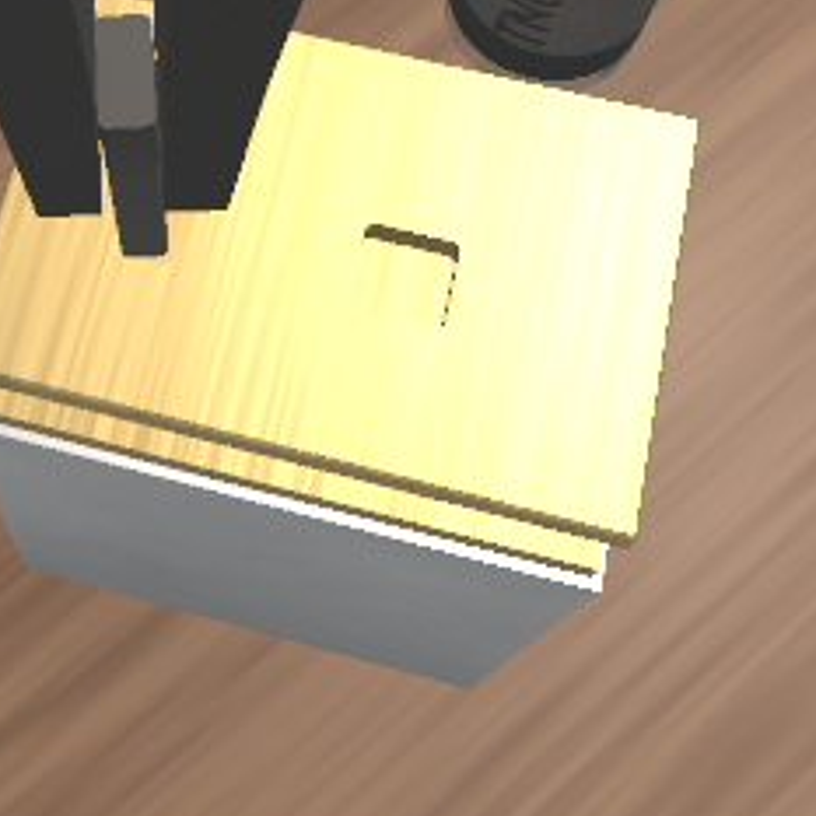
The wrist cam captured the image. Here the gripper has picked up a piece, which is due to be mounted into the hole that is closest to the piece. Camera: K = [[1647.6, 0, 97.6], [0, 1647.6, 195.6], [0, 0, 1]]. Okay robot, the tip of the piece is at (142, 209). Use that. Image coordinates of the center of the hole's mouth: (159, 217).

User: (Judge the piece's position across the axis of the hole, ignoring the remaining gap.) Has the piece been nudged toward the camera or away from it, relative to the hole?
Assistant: Toward it
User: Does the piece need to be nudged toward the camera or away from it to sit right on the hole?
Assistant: Away from it
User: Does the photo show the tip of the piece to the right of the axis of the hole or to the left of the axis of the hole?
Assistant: Left
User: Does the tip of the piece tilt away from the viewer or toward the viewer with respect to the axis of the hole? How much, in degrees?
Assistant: Away, 3 degrees
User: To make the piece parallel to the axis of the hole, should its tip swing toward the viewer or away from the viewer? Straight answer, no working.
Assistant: Toward
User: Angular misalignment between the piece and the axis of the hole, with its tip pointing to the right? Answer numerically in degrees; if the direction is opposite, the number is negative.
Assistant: 1
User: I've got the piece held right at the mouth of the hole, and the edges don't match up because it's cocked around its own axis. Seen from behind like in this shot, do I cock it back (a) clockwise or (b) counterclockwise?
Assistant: a
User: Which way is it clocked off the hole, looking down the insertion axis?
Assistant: Counterclockwise
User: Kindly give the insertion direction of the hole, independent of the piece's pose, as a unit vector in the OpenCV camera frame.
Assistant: [0.05, 0.39, 0.92]
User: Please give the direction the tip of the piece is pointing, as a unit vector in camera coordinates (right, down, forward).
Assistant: [0.07, 0.34, 0.94]
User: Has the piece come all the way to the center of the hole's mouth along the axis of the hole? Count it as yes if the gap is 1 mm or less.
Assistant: No
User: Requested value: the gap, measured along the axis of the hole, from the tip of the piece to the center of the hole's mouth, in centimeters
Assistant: 1.35 cm
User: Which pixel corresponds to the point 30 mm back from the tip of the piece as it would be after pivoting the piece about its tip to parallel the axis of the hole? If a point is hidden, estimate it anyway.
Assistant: (133, 50)
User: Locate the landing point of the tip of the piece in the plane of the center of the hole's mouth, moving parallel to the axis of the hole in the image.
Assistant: (146, 263)
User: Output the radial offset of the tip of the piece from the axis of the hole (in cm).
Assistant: 0.50 cm
